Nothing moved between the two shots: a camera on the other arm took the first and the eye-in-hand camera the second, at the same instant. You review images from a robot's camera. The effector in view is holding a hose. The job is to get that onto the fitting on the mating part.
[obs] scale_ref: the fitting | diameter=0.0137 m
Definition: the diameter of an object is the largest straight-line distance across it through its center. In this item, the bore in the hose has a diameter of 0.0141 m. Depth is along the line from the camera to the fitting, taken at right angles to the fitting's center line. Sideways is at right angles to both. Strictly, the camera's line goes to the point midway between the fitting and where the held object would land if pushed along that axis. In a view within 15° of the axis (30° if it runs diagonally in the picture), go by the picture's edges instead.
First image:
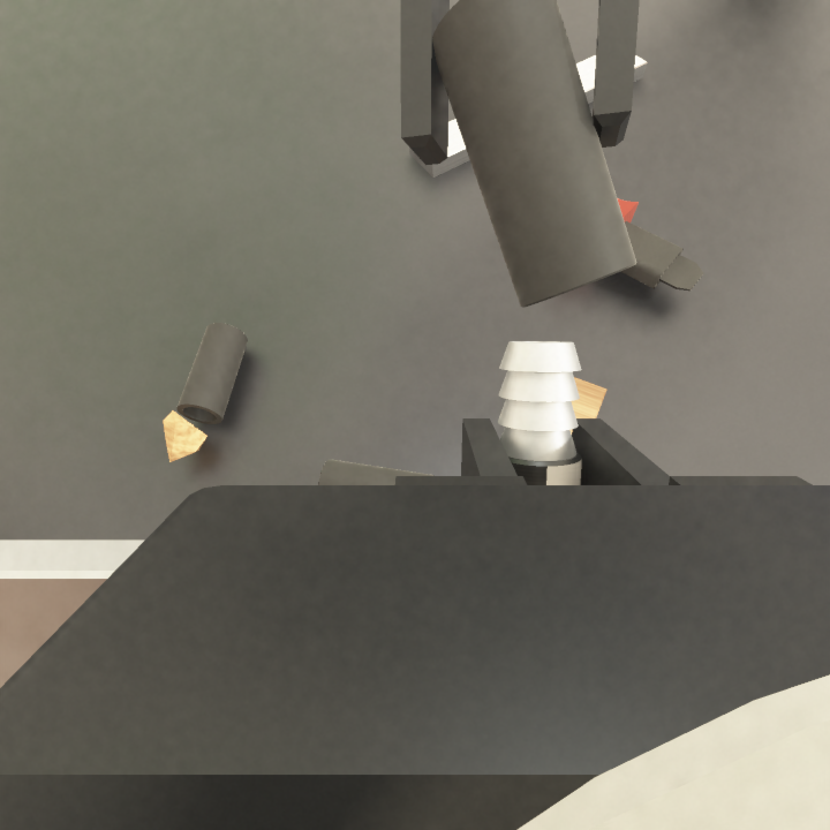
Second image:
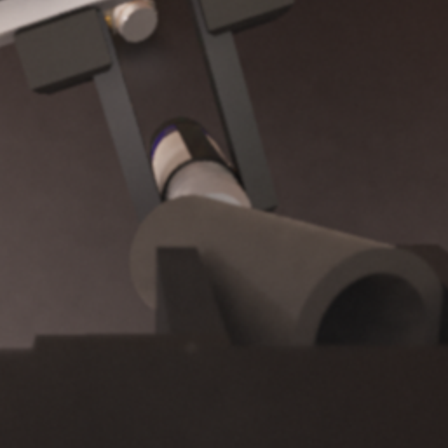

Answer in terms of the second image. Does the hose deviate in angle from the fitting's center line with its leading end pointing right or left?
left

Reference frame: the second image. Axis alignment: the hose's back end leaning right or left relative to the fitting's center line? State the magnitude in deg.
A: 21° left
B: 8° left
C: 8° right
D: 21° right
D

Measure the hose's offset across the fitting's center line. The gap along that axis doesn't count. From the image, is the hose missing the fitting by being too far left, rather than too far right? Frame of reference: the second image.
Yes

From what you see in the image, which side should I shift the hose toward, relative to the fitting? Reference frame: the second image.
The right

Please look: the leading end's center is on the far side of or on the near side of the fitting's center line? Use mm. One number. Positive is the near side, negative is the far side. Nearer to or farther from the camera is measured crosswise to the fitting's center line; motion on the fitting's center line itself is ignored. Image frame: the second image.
-0.4
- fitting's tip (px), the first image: (540, 342)
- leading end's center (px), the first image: (576, 286)
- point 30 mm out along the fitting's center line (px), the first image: (549, 151)
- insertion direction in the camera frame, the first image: [0.00, 0.98, 0.17]
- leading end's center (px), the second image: (187, 256)
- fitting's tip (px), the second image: (215, 224)
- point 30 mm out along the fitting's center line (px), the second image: (244, 288)
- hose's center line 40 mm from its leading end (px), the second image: (351, 330)
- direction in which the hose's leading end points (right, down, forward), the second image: [-0.35, -0.21, 0.91]
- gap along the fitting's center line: 9.2 mm
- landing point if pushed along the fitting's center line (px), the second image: (182, 239)
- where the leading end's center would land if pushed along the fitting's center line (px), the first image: (573, 341)
